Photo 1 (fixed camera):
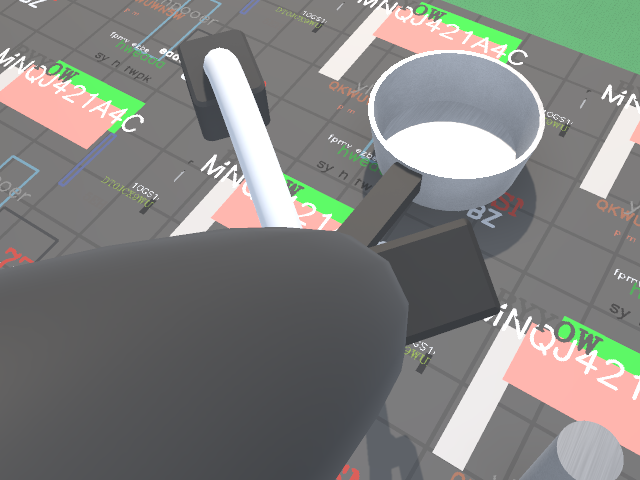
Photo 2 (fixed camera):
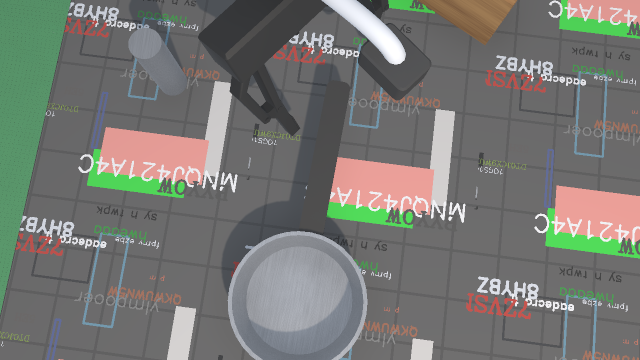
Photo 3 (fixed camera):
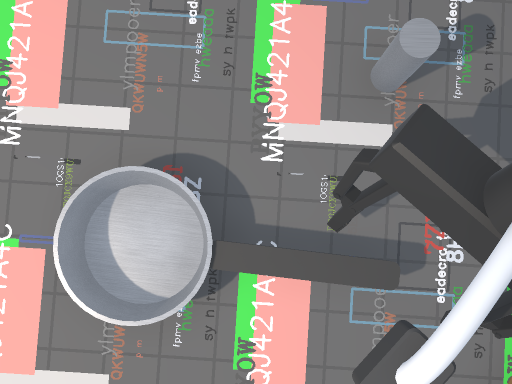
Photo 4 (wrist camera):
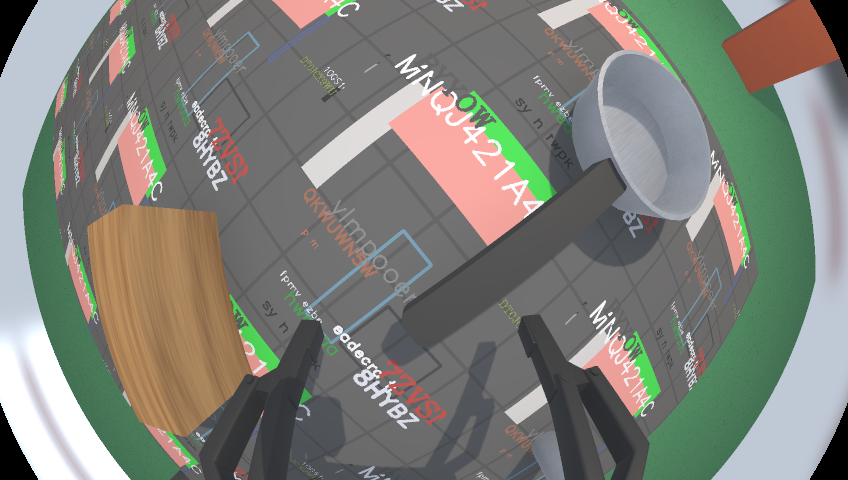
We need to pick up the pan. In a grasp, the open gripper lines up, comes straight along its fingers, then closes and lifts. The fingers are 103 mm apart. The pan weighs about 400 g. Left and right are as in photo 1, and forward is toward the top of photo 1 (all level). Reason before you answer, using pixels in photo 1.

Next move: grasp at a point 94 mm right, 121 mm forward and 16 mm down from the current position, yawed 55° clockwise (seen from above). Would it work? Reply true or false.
Open fingertips: (364, 148) and (493, 215)
Their height above the table: 20 mm
Way in: clear.
The fingers overlap it by 29 mm from their tips.
Width at the pads: 71 mm
Once gripped, the pads press on it head-on.
Weight: about 400 g
Center of mass: (440, 148)
The pads can hold that.
Answer: true
